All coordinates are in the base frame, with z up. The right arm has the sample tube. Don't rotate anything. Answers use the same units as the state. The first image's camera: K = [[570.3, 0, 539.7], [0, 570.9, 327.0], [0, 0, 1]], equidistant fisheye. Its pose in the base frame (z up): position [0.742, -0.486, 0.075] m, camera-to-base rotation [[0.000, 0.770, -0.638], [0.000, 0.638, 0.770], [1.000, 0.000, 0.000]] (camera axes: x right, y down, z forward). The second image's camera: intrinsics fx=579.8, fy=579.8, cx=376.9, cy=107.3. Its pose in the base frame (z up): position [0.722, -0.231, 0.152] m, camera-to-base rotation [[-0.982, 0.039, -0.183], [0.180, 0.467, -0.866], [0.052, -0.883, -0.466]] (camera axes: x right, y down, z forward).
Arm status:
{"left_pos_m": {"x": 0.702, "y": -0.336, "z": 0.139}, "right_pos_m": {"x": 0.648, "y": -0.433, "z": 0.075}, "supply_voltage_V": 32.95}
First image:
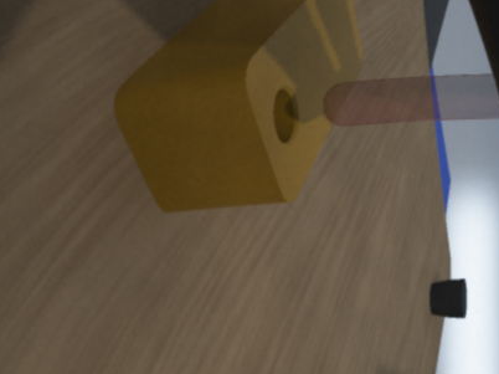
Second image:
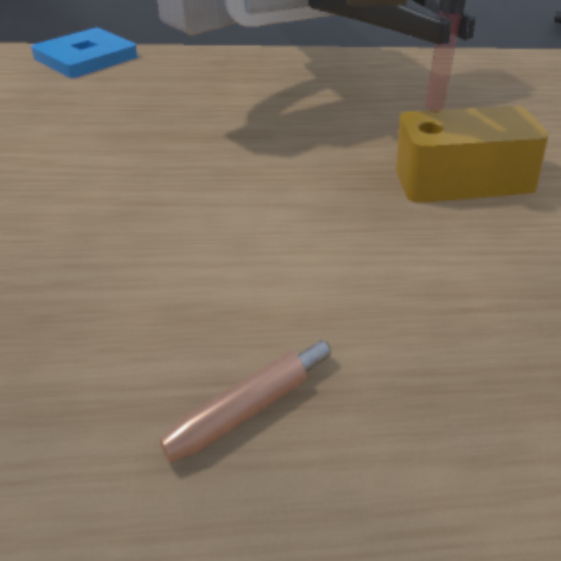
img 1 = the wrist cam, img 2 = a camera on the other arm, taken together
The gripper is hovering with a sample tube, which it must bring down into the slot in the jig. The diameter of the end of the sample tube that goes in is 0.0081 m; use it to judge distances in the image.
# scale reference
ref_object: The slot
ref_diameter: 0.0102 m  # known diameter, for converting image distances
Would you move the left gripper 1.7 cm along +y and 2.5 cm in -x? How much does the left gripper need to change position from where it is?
{"x": -0.025, "y": 0.017, "z": 0.000}
